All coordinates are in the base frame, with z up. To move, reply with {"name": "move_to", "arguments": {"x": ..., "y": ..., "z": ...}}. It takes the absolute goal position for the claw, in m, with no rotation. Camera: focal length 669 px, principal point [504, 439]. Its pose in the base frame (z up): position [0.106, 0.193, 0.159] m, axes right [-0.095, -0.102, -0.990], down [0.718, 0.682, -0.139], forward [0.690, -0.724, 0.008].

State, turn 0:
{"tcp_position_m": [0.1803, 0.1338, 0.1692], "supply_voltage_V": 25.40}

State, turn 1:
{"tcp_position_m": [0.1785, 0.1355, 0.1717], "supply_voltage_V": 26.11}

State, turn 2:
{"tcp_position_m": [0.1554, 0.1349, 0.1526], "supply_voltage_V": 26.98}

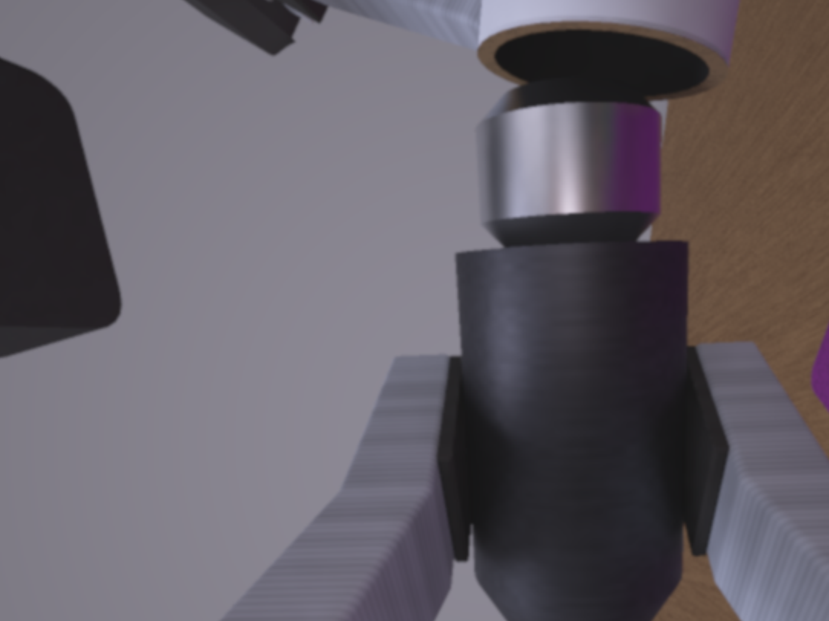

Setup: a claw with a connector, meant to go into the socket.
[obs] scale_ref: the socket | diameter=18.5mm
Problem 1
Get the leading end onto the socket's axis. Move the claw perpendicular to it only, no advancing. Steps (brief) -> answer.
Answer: Now at [0.1554, 0.1349, 0.1526]
Move by [-0.0028, 0.0048, -0.0025]
x: 0.1554 - 0.0028 = 0.1526
y: 0.1349 + 0.0048 = 0.1397
z: 0.1526 - 0.0025 = 0.1501
Answer: {"name": "move_to", "arguments": {"x": 0.1526, "y": 0.1397, "z": 0.1501}}
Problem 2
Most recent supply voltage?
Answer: 26.98 V
